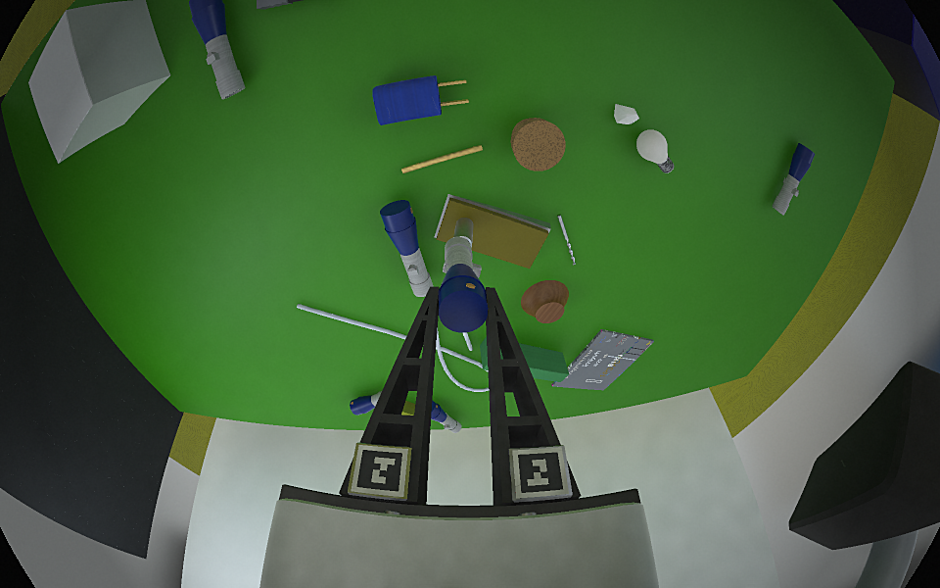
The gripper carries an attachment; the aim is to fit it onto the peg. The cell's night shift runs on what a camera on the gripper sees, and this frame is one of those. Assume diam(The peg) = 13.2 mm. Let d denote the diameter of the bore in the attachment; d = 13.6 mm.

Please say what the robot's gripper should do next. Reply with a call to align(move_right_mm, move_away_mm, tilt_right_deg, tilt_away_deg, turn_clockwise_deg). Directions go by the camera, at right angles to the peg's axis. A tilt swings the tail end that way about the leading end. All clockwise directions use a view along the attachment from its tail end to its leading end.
align(2.5, -1.7, -5, 12, 0)
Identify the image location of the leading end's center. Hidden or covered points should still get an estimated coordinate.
(457, 249)
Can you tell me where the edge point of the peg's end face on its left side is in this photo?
(453, 244)
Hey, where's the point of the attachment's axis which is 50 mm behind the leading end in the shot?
(460, 282)
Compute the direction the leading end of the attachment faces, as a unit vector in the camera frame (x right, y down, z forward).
[-0.06, -0.48, 0.88]
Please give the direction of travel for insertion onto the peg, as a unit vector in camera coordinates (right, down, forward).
[0.04, -0.64, 0.77]
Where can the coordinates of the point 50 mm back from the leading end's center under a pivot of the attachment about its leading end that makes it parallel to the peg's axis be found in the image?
(451, 298)
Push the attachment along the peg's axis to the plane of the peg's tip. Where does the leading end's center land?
(458, 247)
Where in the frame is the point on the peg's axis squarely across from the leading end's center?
(461, 247)
